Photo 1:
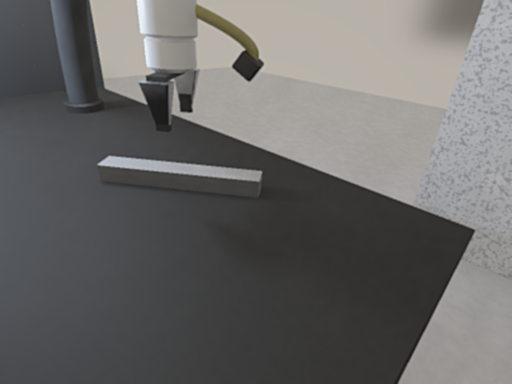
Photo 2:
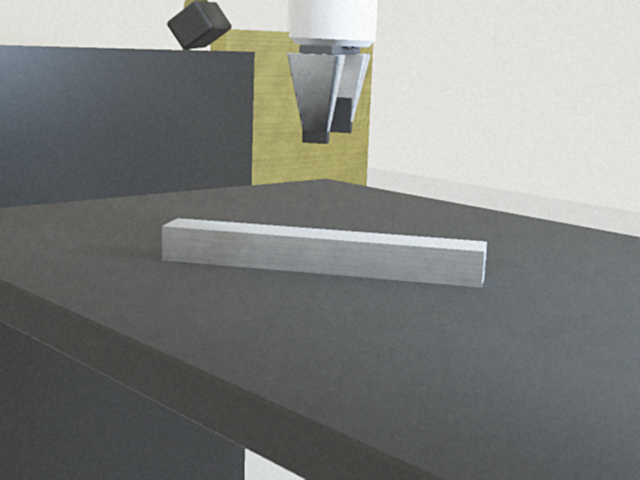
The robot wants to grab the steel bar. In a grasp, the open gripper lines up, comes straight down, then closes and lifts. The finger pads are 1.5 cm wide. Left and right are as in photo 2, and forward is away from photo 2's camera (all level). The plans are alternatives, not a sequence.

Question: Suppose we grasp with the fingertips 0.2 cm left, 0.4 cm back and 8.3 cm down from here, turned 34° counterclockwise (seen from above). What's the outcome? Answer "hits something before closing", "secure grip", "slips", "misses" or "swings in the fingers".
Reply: slips

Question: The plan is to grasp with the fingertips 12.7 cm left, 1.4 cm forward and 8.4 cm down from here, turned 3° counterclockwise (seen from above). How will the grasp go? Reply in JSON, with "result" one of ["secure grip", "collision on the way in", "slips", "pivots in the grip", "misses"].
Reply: {"result": "slips"}

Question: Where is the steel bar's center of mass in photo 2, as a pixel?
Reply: [322, 251]

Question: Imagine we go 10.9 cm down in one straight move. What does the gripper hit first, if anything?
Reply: The table
